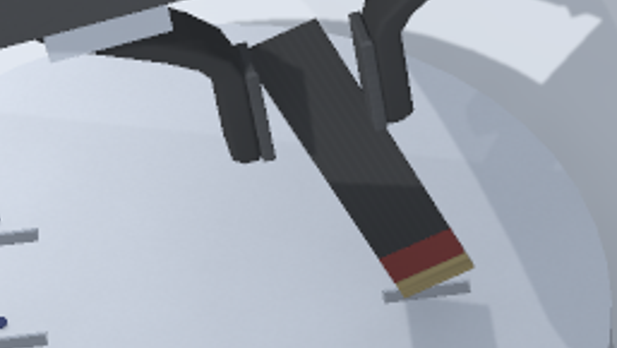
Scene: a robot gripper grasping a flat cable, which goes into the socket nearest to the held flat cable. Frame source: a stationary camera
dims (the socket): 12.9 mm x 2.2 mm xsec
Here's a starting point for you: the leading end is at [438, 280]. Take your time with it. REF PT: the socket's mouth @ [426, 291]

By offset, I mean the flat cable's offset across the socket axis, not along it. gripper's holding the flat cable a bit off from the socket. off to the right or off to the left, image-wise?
to the right
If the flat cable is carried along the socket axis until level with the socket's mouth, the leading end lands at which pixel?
[439, 290]
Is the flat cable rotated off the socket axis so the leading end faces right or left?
right
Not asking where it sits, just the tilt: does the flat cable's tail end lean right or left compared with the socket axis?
left
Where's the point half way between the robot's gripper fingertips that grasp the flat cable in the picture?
[320, 130]
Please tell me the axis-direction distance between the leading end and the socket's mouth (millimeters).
2.2 mm
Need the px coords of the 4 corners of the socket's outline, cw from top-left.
[384, 291], [467, 280], [469, 291], [385, 301]
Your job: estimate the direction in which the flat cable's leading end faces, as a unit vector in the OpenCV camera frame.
[0.31, 0.56, 0.77]
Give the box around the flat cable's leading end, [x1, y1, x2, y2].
[403, 262, 474, 298]
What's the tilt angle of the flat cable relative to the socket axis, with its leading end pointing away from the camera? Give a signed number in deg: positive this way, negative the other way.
2
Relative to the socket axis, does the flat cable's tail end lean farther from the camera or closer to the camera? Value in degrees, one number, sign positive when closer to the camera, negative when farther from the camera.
2
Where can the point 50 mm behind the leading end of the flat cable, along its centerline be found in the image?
[305, 77]
